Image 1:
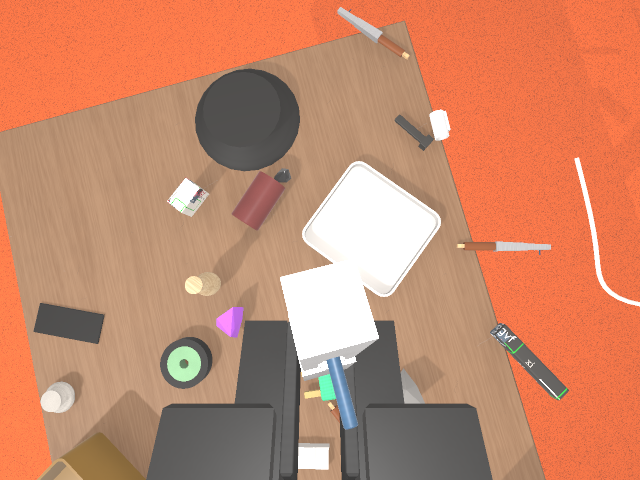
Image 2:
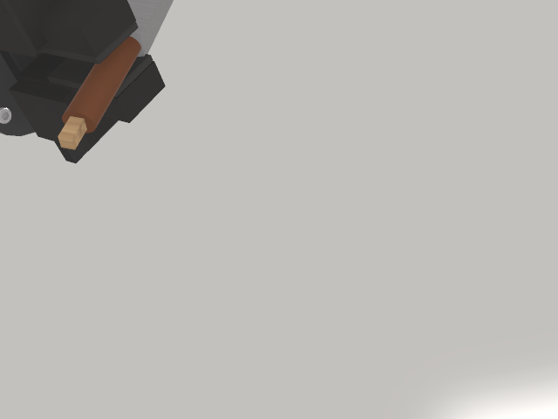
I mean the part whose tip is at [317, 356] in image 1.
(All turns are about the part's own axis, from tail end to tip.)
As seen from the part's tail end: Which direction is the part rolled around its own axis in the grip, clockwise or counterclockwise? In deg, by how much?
Counterclockwise, 15 degrees
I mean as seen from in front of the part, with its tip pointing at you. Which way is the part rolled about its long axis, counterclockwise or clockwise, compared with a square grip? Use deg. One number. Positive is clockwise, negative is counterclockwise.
15
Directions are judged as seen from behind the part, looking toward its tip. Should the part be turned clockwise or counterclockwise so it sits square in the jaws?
Clockwise
